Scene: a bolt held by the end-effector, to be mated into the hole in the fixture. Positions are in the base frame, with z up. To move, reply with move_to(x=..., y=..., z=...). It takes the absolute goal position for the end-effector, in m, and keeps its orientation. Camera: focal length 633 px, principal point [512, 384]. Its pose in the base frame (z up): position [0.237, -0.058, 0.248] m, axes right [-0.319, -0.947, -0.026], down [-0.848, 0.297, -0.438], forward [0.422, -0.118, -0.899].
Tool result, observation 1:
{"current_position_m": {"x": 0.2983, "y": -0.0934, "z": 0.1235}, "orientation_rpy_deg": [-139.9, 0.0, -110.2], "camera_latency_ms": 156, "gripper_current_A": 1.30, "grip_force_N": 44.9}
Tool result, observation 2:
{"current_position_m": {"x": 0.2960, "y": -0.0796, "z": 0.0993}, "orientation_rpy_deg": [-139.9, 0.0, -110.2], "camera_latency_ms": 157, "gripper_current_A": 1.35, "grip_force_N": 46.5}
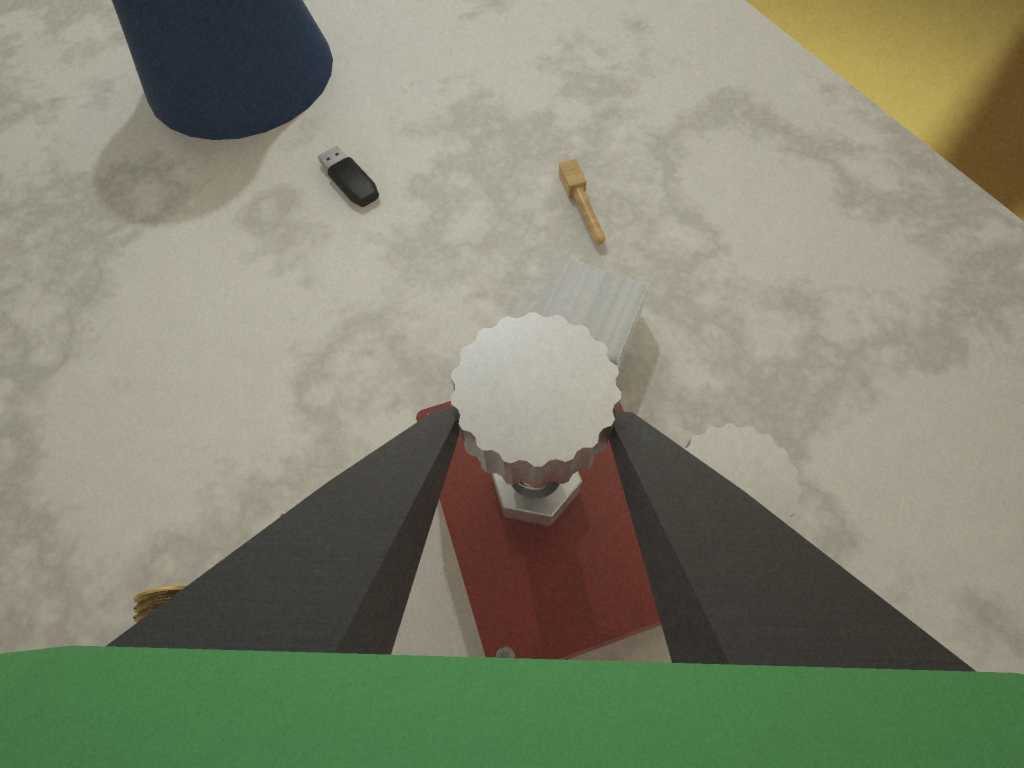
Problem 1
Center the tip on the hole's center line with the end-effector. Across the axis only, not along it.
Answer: move_to(x=0.2961, y=-0.0800, z=0.0993)
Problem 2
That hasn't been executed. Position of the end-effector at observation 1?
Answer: {"x": 0.2983, "y": -0.0934, "z": 0.1235}
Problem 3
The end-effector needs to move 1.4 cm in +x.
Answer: move_to(x=0.3100, y=-0.0796, z=0.0993)
